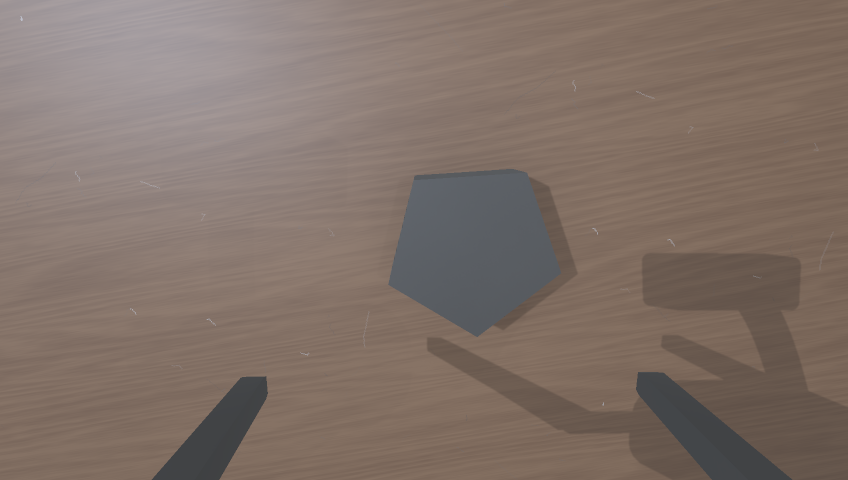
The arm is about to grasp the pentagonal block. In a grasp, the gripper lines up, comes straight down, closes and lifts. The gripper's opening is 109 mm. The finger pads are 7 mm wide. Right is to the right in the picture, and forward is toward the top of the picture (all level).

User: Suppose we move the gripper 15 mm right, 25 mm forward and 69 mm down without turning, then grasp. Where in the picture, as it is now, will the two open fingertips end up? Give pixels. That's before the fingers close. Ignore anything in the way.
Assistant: (350, 245) and (597, 243)

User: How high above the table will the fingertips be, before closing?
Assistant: 19 mm

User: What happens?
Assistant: It's held firmly, and lifts cleanly.

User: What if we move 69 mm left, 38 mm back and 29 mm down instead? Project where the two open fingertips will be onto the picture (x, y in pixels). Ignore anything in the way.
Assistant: (118, 435) and (408, 431)

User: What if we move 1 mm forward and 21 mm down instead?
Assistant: (287, 347) and (606, 344)

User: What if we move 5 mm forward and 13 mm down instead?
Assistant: (280, 347) and (617, 343)
